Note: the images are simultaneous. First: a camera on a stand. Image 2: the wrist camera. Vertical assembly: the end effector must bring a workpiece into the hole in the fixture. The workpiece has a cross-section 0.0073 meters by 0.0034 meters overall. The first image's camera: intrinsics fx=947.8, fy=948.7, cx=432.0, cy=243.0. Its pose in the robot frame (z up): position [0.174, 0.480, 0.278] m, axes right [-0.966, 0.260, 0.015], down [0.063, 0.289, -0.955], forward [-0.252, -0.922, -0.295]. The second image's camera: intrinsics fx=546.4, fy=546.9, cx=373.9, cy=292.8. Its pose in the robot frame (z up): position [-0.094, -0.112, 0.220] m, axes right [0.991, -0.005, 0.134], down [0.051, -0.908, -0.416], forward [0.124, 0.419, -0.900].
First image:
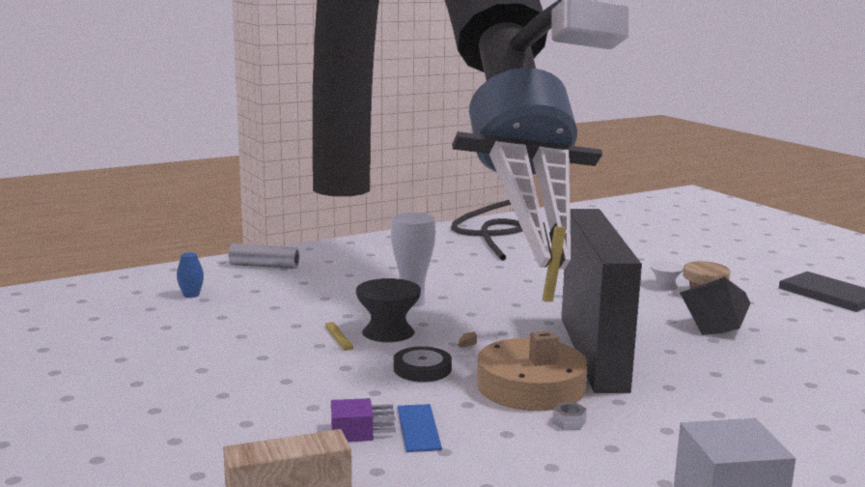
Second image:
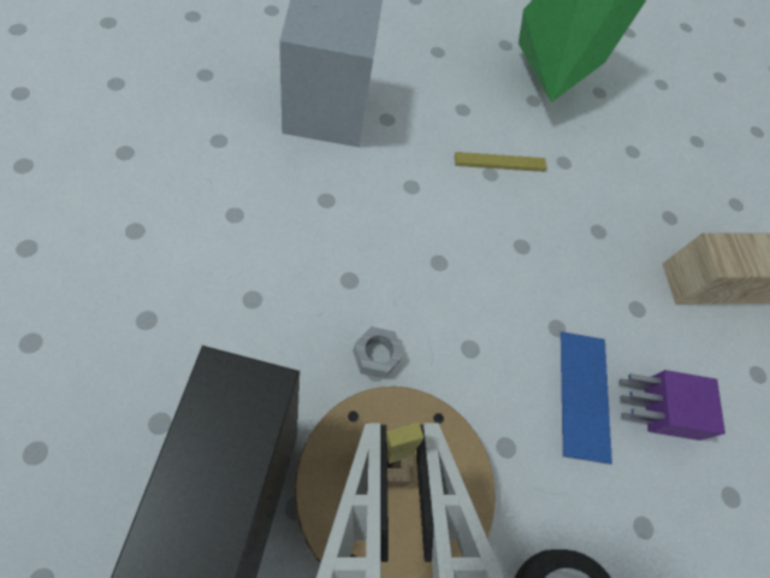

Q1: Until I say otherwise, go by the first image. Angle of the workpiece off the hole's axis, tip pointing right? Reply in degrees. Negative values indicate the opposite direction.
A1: -7
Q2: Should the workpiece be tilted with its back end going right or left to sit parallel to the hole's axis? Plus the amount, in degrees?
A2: 7° left
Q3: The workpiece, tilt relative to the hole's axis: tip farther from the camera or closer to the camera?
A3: Closer
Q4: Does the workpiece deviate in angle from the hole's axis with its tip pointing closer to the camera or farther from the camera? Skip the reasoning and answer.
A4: Closer
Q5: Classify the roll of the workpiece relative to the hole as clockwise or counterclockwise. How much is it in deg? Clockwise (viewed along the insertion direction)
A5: 16° counterclockwise
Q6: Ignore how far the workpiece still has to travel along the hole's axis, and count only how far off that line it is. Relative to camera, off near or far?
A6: Far
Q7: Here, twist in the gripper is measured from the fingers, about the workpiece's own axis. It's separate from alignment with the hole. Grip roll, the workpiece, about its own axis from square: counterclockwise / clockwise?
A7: Counterclockwise
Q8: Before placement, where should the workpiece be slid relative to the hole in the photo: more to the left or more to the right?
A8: It should be slid more to the left.
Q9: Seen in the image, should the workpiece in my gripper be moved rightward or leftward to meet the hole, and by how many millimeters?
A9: Leftward, 0.8 mm
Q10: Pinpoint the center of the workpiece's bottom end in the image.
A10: (547, 301)
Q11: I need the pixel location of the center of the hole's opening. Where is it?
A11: (544, 334)
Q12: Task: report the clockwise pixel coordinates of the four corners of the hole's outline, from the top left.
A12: (538, 334), (548, 333), (550, 335), (540, 336)
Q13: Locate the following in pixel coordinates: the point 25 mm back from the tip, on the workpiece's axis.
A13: (553, 265)
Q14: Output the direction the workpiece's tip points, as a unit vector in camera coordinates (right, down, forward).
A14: [-0.14, 0.97, 0.19]
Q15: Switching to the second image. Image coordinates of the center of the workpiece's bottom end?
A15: (399, 454)
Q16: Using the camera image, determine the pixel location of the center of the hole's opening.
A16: (390, 462)
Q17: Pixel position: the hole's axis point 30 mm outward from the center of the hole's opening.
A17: (406, 448)
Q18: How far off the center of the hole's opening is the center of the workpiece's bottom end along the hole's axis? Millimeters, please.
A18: 24.4 mm
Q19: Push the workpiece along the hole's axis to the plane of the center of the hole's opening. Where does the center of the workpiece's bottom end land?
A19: (386, 465)
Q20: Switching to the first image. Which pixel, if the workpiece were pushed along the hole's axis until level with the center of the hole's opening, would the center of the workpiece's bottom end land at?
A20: (545, 334)
